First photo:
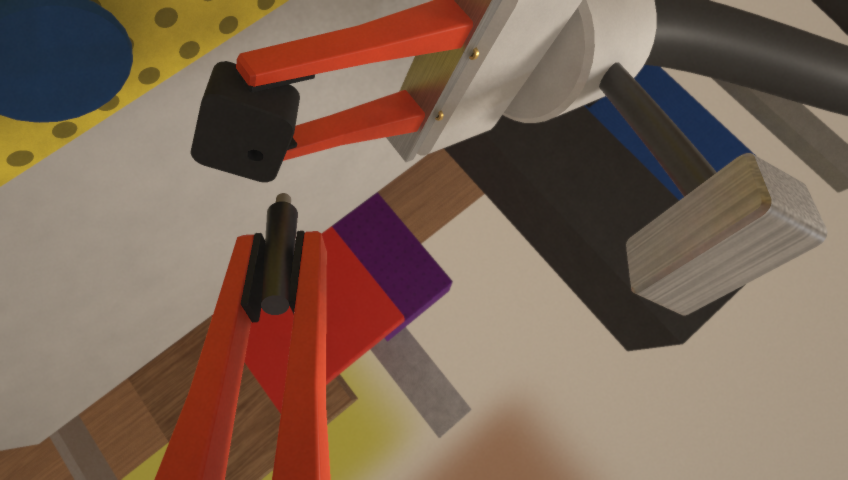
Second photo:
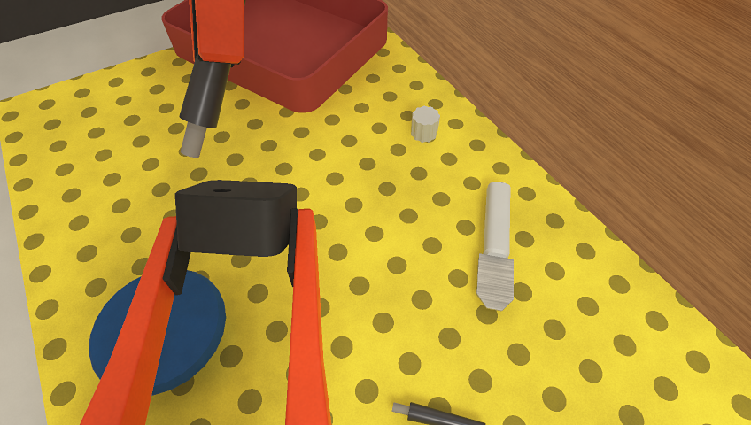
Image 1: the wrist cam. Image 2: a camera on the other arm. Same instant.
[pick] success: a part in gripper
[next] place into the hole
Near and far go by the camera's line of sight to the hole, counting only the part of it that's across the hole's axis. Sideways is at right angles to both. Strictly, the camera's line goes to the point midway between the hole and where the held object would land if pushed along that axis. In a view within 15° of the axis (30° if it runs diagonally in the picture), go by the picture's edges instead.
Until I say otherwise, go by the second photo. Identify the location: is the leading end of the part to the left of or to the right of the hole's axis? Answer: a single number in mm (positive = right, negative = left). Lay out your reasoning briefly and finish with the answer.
Tip at [189, 154], hole at [222, 190]
Gap along the axis ≈ 11.0 mm
Pushed straight in, it lands at [192, 197]
Its miss has a component of 30.3 px left
Scale that way ≈ 3.96 px/mm
Offset = 30.3 / 3.96 = 7.7 mm
Answer: -7.7
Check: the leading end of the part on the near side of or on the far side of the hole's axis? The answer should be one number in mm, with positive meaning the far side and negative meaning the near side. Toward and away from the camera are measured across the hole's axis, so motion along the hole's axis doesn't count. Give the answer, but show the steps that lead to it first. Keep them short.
The second photo: tip at [189, 154], hole at [222, 190]
The first photo: tip at [283, 199], hole at [255, 155]
Let g be the gap along the axis, d the offset away from the second photo's camera, and s the offset to the right in the second photo
s ≈ -7.6 mm
In the second photo it looks 9.2 mm out along the axis: 0.98 g + 0.18 d + 0.01 s = 9.2
In the first photo it looks 10.8 mm across the axis (right is positive): -0.94 d - 0.35 s = 10.8
Solving: g = 11.1 mm, d = -8.7 mm
Answer: -8.7
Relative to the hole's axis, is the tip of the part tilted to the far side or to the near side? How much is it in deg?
Far side, 7°
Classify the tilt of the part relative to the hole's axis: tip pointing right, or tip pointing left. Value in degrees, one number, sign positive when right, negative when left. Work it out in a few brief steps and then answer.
Tip at [189, 154]
20 mm back along its center line: [209, 76]
If it were straight, that would be at [185, 71]
The difference has a component of 24.5 px right
At about 4.47 px/mm, that's 24.5 / 4.47 = 5.5 mm
Its back end leans asin(5.5 / 20) = 16° that way, so its tip points left
Answer: -16
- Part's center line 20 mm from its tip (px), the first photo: [280, 236]
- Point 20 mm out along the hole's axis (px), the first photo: [244, 204]
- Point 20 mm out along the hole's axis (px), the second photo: [219, 118]
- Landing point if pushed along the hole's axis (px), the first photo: [287, 173]
